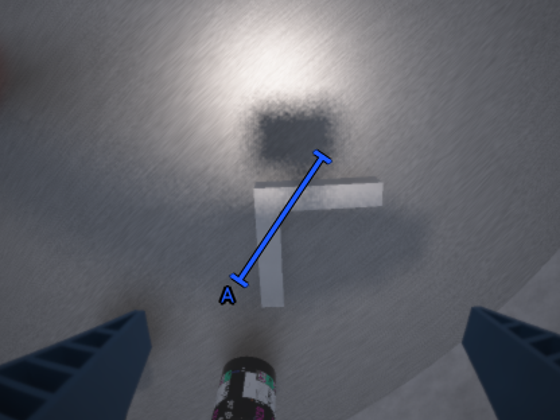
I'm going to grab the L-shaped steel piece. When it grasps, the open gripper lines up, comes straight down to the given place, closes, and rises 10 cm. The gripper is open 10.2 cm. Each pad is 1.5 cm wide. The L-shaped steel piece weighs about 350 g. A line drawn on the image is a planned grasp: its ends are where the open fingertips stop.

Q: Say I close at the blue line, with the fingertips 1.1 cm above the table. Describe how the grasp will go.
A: It slips out as the fingers close.
